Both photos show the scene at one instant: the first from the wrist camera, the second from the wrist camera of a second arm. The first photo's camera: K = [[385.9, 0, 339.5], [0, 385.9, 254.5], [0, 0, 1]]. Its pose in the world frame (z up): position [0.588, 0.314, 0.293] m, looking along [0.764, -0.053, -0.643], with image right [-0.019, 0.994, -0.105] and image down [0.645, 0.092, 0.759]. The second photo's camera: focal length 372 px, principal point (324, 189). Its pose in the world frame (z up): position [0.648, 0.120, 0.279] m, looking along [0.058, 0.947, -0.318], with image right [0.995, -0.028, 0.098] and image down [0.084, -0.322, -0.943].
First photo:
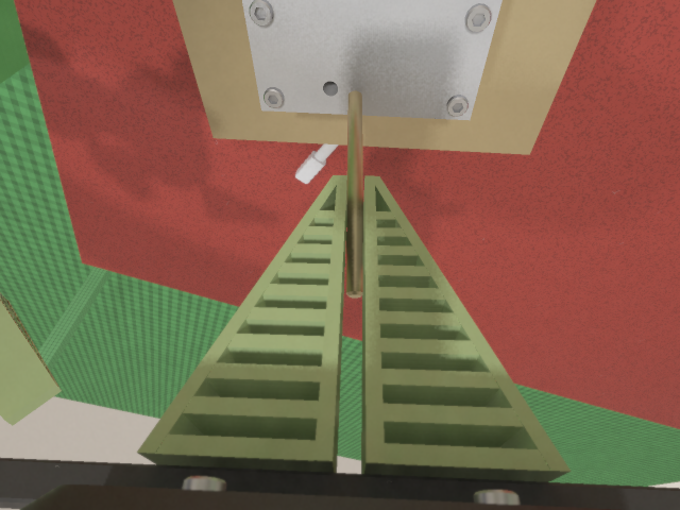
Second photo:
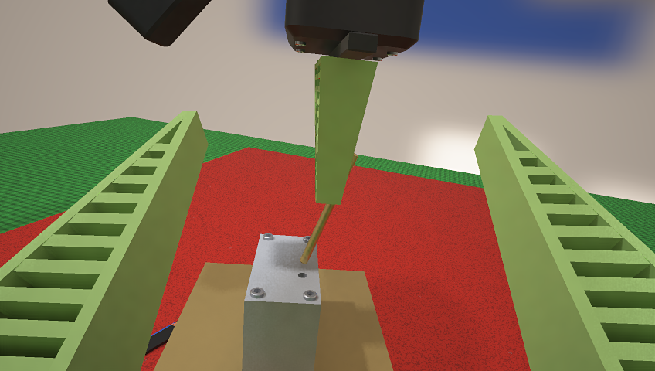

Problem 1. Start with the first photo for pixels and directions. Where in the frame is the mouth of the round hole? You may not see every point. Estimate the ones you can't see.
(330, 88)

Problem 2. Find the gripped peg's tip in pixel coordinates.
(355, 94)

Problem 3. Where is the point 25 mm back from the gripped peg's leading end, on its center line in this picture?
(355, 158)

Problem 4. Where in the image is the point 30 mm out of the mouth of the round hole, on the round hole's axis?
(317, 139)

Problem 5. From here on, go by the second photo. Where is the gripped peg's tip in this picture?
(303, 262)

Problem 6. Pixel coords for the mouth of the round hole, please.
(302, 275)

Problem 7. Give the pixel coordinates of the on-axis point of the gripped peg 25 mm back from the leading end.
(321, 224)

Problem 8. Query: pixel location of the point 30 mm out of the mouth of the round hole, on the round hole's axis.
(307, 225)

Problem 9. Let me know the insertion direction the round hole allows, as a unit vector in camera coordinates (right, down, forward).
[-0.10, 0.94, 0.32]

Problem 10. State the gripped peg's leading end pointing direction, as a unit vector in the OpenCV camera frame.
[-0.41, 0.89, 0.19]

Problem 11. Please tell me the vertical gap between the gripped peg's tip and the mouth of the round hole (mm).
3.2

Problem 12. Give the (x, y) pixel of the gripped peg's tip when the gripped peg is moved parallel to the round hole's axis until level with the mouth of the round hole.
(302, 267)

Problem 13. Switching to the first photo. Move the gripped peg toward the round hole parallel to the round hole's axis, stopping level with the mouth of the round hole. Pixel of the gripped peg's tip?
(355, 89)

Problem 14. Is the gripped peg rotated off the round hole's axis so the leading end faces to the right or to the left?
left

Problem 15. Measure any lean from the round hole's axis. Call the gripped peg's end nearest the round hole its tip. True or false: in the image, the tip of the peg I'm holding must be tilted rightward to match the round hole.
True

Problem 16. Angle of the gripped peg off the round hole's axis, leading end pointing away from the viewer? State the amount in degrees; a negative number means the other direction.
-18

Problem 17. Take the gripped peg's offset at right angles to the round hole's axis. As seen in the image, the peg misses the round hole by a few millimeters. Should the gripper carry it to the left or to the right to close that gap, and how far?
To the left, 8.3 mm

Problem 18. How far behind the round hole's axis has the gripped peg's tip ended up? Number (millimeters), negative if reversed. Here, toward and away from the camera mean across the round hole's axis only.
-1.7

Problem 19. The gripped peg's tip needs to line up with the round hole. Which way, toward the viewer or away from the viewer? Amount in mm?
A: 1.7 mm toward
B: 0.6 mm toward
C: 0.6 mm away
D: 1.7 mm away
D

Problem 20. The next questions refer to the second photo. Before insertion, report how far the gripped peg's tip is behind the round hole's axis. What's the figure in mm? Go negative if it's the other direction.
+8.5
